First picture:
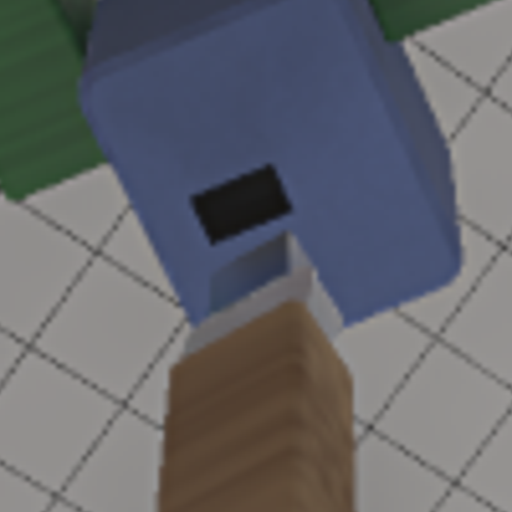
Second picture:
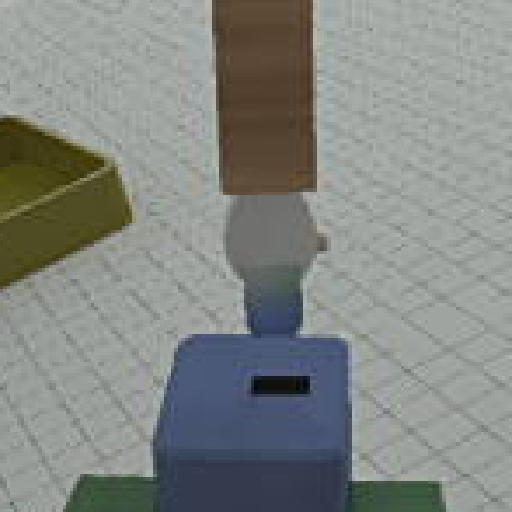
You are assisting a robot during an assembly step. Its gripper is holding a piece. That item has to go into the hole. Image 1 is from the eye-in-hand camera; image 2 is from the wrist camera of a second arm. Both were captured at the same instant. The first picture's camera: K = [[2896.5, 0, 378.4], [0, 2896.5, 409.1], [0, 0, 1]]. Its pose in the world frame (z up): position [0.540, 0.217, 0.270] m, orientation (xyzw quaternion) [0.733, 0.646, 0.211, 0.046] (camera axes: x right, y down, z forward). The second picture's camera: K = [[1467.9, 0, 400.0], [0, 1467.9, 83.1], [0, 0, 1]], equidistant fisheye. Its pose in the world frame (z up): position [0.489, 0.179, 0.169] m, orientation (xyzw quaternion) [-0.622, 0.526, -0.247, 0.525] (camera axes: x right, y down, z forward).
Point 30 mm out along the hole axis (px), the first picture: (230, 414)
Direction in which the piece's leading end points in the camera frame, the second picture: [0.00, 0.94, 0.35]
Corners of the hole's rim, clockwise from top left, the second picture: (252, 376), (310, 376), (308, 396), (249, 395)
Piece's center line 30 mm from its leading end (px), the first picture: (257, 489)
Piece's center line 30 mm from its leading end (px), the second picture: (263, 37)
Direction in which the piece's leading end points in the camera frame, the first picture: [-0.02, -0.44, 0.90]
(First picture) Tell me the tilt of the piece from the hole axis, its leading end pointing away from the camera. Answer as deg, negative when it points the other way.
0
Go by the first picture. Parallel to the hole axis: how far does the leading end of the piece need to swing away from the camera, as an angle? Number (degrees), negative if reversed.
0
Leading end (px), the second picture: (274, 329)
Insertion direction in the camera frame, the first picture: [-0.02, -0.44, 0.90]
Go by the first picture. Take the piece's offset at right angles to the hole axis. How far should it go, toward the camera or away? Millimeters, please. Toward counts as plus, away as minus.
+1.9 mm
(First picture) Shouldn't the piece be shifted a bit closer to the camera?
Yes
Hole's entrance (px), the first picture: (241, 204)
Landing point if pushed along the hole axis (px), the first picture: (266, 233)
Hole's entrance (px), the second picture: (280, 386)
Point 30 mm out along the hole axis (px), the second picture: (268, 99)
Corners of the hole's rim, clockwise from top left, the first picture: (187, 197), (271, 162), (295, 211), (211, 246)
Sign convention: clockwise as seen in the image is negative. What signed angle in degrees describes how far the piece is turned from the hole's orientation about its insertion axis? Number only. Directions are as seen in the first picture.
7
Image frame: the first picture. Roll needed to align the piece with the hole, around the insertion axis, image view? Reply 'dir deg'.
cw 7
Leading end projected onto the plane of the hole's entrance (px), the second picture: (276, 373)
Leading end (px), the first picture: (265, 264)
